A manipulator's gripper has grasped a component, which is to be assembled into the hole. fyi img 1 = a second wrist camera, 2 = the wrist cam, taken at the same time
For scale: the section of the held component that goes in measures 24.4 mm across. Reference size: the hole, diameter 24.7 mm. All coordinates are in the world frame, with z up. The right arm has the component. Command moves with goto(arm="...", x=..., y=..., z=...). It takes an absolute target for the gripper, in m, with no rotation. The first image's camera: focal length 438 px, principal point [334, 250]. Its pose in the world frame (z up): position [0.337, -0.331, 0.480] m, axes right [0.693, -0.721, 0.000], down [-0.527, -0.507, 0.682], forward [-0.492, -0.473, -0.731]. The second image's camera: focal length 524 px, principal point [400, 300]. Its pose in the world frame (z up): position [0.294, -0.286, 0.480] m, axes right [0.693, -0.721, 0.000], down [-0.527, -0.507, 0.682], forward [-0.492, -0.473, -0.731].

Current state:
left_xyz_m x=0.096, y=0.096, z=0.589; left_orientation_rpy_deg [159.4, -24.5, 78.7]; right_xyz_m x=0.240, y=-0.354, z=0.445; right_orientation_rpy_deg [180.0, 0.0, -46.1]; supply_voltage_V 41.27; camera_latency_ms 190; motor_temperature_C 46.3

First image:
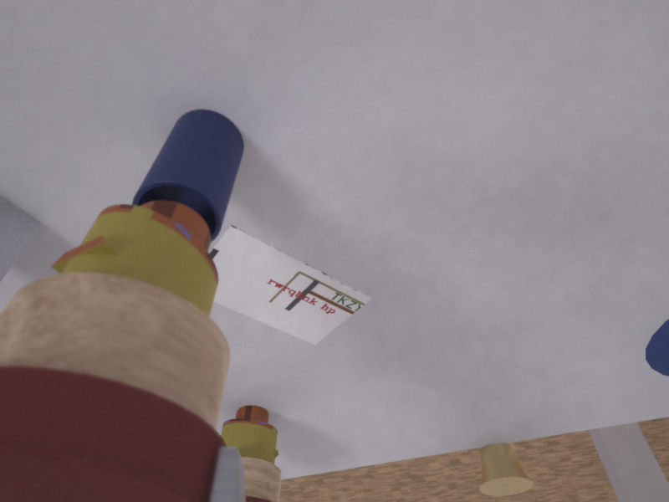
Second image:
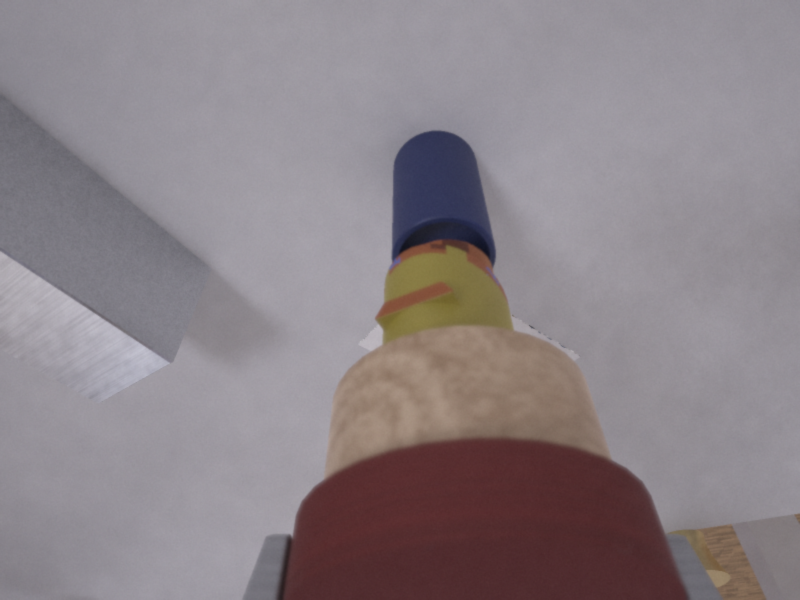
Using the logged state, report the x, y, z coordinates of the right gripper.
x=0.240, y=-0.354, z=0.445
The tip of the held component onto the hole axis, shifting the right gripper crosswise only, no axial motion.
goto(arm="right", x=0.240, y=-0.354, z=0.445)
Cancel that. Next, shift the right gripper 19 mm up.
goto(arm="right", x=0.240, y=-0.354, z=0.464)
